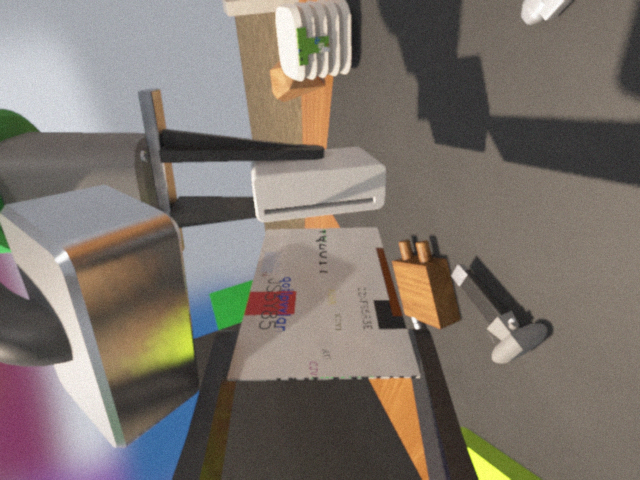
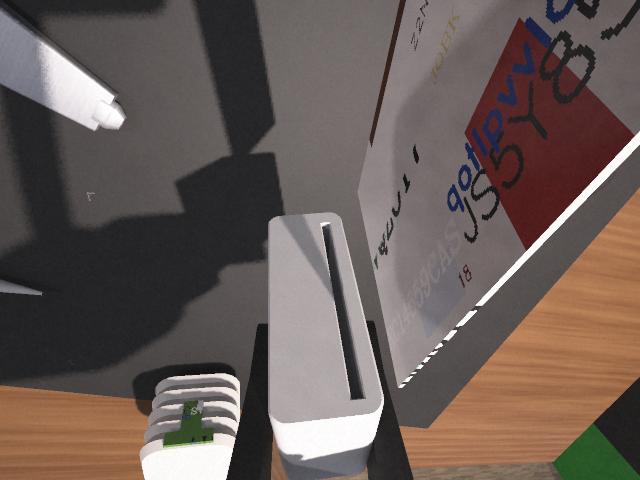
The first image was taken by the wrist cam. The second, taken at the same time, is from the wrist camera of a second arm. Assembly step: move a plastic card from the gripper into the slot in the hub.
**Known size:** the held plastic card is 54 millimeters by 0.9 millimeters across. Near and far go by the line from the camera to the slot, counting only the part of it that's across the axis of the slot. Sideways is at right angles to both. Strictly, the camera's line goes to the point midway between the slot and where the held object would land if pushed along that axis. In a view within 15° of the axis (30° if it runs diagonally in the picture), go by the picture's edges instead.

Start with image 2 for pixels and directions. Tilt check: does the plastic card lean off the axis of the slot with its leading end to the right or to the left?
Left

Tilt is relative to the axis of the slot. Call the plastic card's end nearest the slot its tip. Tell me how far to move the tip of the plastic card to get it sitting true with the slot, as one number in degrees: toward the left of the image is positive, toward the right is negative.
-6°

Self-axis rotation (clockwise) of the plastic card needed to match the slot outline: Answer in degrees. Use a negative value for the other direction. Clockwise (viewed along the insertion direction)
-1

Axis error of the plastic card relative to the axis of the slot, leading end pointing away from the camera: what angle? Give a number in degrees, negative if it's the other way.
+10

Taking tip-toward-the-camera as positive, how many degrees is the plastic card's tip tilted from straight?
-10 degrees

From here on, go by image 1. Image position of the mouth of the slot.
(320, 205)

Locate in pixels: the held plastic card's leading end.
(321, 229)

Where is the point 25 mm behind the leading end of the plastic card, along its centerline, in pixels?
(322, 257)

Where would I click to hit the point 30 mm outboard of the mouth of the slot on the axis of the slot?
(334, 231)

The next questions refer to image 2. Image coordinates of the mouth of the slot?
(338, 291)

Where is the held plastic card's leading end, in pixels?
(375, 272)

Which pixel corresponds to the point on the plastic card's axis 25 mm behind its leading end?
(401, 202)

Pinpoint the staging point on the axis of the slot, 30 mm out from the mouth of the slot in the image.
(341, 197)

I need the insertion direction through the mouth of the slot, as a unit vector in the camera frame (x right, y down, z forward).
[0.01, 0.74, 0.68]

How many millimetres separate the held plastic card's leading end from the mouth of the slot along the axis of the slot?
7.9 mm

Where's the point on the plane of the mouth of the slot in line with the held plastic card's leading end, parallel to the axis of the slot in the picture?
(372, 292)

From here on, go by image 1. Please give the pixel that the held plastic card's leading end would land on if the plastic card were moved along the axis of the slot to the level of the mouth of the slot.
(318, 222)

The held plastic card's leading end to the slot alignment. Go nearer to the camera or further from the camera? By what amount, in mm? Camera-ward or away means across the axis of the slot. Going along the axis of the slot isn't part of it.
7.7 mm nearer

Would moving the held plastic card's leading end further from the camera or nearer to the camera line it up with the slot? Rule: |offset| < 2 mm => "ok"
Nearer
